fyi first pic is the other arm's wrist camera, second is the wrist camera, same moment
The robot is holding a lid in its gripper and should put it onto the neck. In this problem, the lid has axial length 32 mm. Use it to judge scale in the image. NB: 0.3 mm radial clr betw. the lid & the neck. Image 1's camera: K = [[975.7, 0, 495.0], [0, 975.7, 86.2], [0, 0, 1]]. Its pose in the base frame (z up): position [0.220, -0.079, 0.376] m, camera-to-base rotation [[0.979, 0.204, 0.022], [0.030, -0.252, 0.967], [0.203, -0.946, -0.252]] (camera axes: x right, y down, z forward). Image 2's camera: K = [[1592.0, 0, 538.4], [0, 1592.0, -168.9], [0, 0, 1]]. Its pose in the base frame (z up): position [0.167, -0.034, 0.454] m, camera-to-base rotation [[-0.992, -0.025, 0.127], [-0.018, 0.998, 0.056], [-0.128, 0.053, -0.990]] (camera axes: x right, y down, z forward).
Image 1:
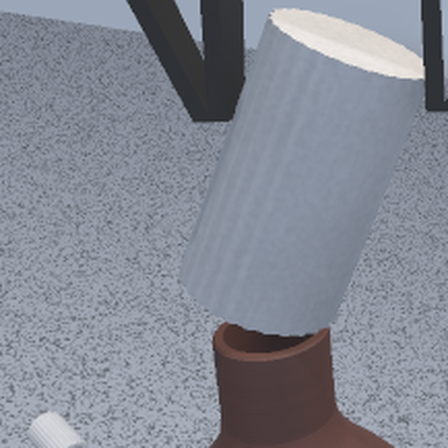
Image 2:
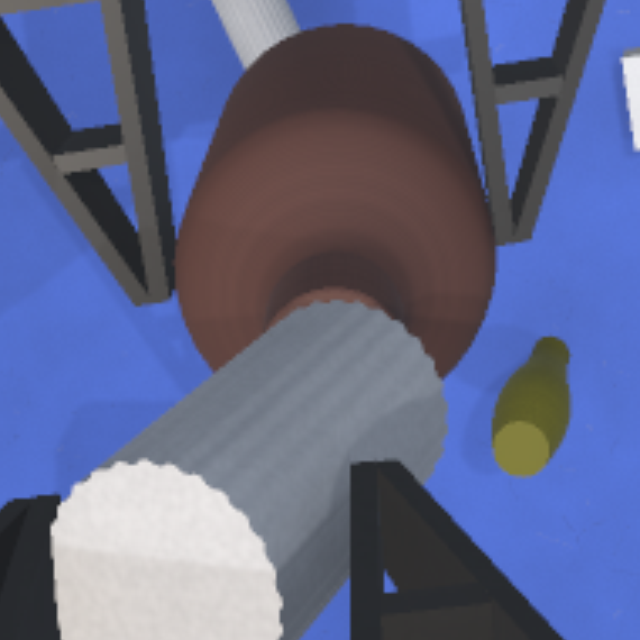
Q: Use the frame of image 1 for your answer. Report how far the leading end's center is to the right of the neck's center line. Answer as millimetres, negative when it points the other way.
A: -1

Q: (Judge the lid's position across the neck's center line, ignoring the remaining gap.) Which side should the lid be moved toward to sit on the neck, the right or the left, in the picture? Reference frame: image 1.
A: right

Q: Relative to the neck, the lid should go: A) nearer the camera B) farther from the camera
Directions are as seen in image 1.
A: A

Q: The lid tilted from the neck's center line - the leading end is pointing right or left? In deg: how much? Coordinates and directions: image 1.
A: 23° left

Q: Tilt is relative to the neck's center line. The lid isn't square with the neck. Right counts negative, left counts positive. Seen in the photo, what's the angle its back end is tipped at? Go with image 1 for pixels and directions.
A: -23°
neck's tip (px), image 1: x=271, y=329
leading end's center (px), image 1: x=260, y=288
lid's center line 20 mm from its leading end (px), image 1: x=316, y=137
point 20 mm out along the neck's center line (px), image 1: x=255, y=166
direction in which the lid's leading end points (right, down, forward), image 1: [-0.37, 0.90, 0.22]
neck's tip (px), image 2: x=332, y=360
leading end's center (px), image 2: x=348, y=404
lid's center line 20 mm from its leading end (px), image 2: x=241, y=511
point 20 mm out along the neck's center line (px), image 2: x=327, y=458
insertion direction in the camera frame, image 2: [-0.11, -0.06, 0.99]
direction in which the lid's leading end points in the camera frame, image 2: [0.30, -0.07, 0.95]
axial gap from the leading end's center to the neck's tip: 4 mm
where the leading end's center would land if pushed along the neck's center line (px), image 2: x=349, y=385
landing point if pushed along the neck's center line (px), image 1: x=263, y=319

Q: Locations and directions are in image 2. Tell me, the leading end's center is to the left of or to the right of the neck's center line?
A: right

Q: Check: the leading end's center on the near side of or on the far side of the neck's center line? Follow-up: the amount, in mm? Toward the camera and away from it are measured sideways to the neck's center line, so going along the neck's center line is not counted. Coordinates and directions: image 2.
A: 2 mm to the far side

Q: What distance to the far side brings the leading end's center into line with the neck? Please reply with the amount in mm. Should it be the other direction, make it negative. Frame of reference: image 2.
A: -2
